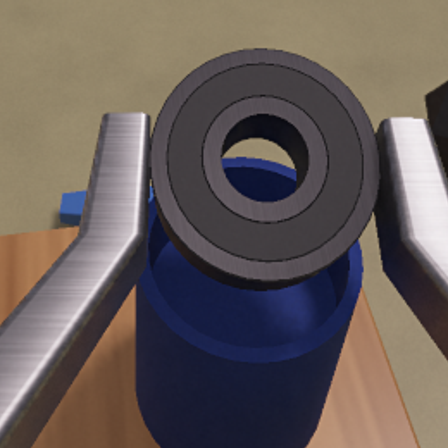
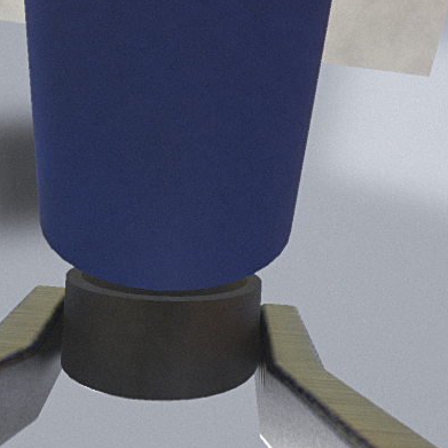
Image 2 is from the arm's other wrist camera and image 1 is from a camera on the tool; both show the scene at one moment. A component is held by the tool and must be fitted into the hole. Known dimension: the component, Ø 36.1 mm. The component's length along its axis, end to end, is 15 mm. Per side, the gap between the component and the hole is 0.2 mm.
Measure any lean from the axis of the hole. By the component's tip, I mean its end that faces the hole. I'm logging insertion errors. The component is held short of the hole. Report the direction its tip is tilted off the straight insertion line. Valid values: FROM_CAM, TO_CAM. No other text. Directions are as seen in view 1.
FROM_CAM
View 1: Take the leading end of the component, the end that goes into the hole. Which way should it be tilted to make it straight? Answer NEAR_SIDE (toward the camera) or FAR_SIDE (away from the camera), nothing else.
NEAR_SIDE
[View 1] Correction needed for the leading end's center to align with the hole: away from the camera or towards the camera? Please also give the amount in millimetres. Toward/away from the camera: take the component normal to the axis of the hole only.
Towards, 3 mm
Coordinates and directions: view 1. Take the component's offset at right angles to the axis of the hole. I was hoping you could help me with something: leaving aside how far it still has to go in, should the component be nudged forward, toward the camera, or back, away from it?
forward
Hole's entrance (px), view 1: (248, 247)
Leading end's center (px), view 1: (257, 177)
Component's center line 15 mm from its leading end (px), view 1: (264, 157)
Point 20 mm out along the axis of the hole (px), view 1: (259, 178)
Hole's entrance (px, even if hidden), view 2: (169, 209)
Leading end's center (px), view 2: (165, 275)
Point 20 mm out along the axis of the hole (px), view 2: (163, 301)
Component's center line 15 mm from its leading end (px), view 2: (161, 355)
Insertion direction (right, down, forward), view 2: [0.09, -0.90, -0.43]
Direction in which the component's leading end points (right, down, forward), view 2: [0.06, -1.00, 0.01]
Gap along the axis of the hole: 16 mm
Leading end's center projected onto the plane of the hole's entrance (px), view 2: (169, 200)
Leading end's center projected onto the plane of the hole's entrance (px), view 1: (248, 233)
